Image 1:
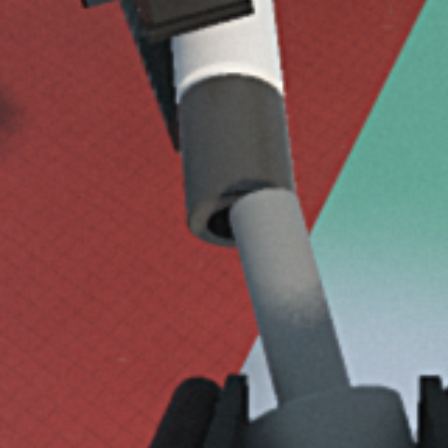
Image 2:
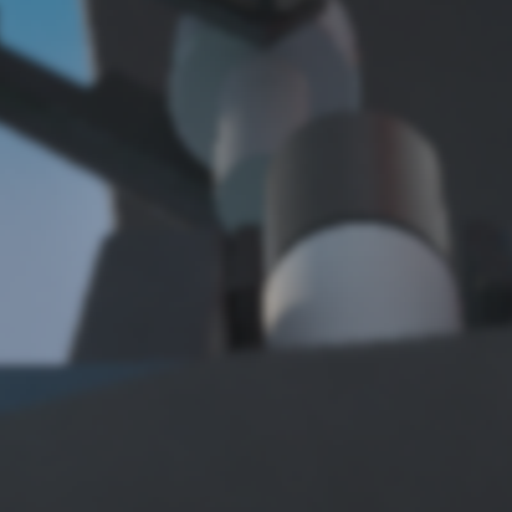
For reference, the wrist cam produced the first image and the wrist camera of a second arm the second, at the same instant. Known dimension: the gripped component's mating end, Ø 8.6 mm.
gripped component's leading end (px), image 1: x=263, y=208
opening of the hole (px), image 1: x=243, y=222
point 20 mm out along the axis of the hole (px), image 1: x=258, y=367
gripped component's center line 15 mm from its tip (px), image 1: x=294, y=320
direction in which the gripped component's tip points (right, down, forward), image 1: [-0.26, -0.93, 0.27]
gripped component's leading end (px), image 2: x=266, y=199
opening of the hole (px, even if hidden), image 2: x=352, y=183
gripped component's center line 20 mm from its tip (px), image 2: x=265, y=120
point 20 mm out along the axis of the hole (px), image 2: x=345, y=77
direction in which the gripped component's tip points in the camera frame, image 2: [-0.04, 0.46, -0.89]
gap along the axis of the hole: 2.4 mm
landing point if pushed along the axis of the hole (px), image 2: x=265, y=213
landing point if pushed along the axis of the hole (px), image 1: x=262, y=191

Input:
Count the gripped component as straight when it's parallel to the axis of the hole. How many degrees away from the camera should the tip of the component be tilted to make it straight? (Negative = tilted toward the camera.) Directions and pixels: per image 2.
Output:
8°

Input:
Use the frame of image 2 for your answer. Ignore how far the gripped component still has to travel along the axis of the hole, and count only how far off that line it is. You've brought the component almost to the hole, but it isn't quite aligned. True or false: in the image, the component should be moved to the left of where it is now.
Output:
False

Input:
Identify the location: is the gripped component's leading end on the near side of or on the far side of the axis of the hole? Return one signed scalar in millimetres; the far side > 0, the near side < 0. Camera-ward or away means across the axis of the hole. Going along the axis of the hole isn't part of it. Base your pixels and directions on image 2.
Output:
2.6
